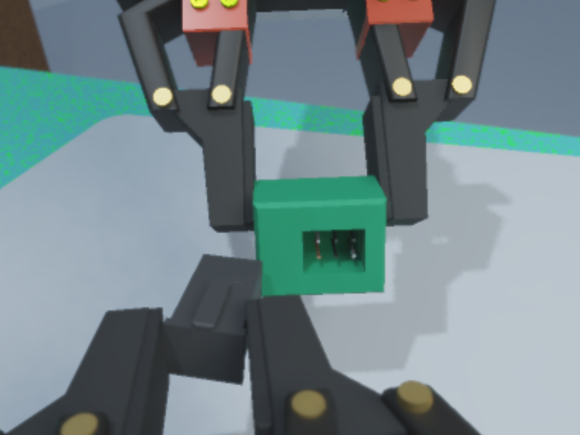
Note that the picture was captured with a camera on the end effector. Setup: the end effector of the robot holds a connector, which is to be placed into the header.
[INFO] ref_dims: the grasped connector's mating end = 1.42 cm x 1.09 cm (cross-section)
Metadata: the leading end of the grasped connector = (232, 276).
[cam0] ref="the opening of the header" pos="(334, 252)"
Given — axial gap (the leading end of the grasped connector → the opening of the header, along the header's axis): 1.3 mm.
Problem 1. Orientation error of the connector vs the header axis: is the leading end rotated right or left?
right

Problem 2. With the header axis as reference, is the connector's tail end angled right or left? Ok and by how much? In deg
left, 8 degrees

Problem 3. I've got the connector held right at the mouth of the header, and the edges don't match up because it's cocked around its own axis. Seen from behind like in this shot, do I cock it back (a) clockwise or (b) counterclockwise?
b

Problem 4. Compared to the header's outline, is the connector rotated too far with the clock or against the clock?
with

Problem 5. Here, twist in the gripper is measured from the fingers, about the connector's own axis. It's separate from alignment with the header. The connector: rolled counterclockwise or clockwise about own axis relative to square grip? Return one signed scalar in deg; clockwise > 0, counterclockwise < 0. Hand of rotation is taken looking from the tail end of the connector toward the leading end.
5

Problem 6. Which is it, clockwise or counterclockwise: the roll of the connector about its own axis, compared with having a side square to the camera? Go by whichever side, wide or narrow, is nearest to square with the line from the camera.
counterclockwise

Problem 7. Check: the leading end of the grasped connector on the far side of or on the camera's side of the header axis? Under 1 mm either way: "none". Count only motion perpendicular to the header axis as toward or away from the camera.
far side
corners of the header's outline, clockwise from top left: (302, 231), (365, 228), (365, 272), (303, 274)
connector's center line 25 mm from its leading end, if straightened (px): (223, 346)
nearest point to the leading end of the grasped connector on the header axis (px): (334, 254)
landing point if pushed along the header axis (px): (232, 273)
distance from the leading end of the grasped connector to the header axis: 2.5 cm
